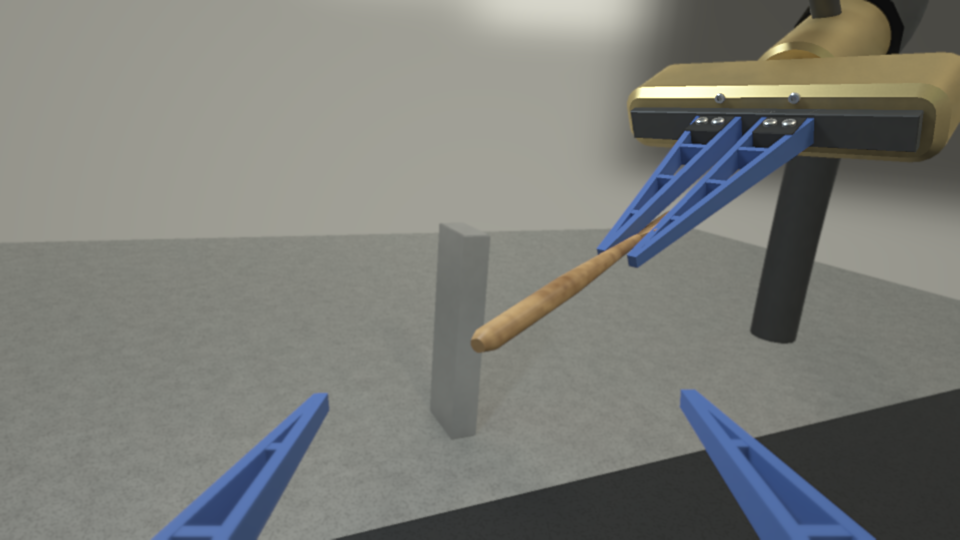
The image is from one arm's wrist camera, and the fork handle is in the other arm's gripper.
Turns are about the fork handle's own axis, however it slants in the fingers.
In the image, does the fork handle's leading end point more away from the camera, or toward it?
toward
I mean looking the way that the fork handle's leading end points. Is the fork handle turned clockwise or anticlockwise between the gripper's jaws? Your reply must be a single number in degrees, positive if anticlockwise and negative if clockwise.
-27
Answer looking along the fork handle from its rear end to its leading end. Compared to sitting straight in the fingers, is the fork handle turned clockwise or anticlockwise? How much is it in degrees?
27° clockwise
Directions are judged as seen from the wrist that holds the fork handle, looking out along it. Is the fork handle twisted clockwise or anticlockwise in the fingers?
clockwise
